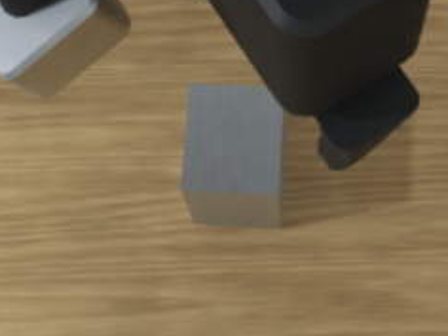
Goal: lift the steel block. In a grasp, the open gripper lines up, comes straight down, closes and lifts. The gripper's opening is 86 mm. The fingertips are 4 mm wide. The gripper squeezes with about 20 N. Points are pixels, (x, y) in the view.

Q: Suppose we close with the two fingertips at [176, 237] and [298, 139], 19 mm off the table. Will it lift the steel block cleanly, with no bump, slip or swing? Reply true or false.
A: false
